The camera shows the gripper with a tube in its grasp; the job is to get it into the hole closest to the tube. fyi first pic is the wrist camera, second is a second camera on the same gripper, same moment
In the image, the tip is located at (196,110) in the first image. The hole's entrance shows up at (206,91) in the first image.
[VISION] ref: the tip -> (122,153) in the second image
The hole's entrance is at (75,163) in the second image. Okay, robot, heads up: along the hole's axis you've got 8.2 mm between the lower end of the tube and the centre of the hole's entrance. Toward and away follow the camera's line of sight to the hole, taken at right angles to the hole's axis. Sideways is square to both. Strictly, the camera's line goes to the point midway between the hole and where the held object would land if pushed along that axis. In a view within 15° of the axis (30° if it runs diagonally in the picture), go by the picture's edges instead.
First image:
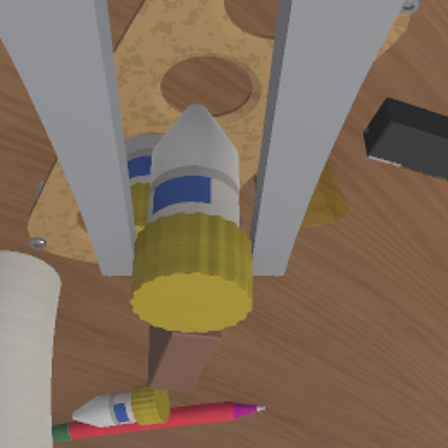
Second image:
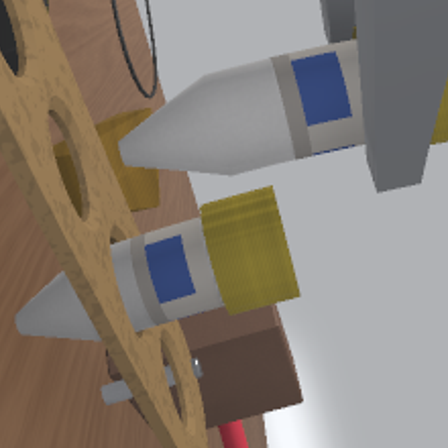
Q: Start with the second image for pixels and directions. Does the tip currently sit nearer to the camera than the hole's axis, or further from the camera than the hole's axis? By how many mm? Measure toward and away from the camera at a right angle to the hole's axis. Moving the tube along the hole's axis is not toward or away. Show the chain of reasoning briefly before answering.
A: The second image: tip at (122,153), hole at (75,163)
The first image: tip at (196,110), hole at (206,91)
Let g be the gap along the axis, d the offset away from the second image's camera, and s the offset downward in the second image
s ≈ 1.1 mm
In the second image it looks 7.5 mm out along the axis: 0.98 g + 0.22 d = 7.5
In the first image it looks -2.1 mm across the axis (right is positive): 0.56 d - 0.83 s = -2.1
Solving: g = 8.1 mm, d = -2.1 mm
So: 2.1 mm nearer

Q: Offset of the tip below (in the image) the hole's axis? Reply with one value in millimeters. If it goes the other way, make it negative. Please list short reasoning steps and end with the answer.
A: Tip at (122,153), hole at (75,163)
Gap along the axis ≈ 8.2 mm
Pushed straight in, it lands at (74,170)
Its miss has a component of 6.2 px toward the bottom of the picture
Scale that way ≈ 5.92 px/mm
Offset = 6.2 / 5.92 = 1.0 mm
So: 1.0
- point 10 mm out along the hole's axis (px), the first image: (206,119)
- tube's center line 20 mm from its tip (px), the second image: (245,117)
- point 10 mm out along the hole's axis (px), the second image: (133,143)
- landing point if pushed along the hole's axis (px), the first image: (196,88)
